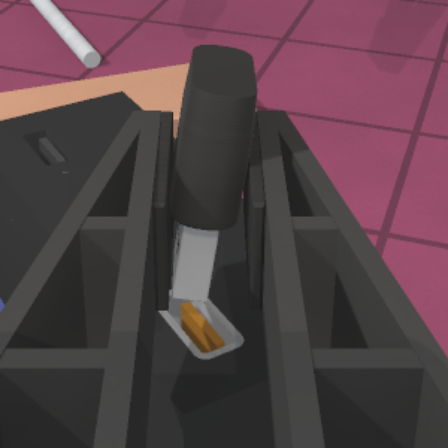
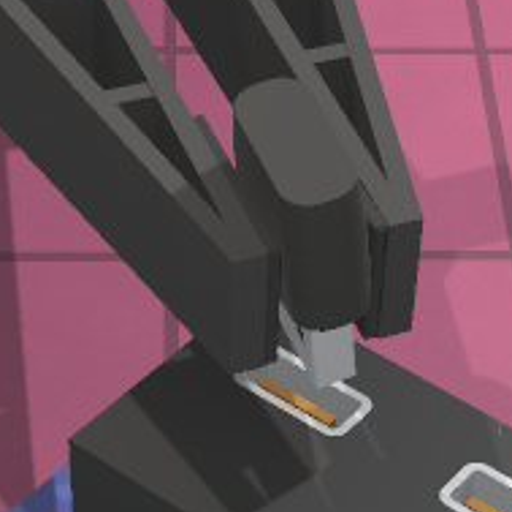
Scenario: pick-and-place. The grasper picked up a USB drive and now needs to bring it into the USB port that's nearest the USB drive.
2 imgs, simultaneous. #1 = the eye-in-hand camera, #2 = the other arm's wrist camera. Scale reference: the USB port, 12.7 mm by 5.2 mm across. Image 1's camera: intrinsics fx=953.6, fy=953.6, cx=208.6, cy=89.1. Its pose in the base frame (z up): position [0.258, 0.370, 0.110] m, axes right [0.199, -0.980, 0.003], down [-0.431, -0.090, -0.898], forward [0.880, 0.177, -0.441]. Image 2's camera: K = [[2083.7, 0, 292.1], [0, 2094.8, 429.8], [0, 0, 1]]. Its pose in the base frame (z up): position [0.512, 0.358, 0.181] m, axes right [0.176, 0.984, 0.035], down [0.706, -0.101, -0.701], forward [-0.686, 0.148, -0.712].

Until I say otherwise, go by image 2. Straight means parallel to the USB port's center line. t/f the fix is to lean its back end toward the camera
false
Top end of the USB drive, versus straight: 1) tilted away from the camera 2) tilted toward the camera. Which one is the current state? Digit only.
2
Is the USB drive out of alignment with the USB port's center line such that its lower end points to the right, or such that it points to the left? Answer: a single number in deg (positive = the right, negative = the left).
6
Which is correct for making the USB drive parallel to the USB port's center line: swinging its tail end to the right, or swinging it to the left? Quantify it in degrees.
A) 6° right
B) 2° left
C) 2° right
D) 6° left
A
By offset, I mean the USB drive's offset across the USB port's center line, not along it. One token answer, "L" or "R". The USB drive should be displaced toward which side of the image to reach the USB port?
L
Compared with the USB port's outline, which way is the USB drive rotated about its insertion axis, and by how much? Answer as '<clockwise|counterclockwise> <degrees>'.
clockwise 30
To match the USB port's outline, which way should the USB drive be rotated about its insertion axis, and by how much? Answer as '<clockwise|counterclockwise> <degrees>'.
counterclockwise 30
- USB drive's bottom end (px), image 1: (189, 275)
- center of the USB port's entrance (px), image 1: (196, 320)
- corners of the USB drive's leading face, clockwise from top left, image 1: (174, 248), (206, 252), (206, 303), (171, 299)
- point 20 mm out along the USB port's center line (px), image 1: (196, 193)
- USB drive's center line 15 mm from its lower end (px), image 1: (206, 173)
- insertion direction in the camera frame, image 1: [0.00, 0.90, 0.44]
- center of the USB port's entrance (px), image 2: (302, 390)
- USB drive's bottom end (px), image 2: (314, 342)
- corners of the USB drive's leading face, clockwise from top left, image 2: (273, 309), (312, 295), (356, 376), (316, 391)
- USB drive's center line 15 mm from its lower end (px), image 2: (304, 244)
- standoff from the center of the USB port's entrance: 7.1 mm
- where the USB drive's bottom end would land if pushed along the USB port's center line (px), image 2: (311, 391)
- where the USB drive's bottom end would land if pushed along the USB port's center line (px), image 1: (190, 317)
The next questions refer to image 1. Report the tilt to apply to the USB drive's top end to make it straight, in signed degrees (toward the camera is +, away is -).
+4°
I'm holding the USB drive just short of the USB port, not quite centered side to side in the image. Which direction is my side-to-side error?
Leftward.
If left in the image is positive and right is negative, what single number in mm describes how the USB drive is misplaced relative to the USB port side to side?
+0.9 mm
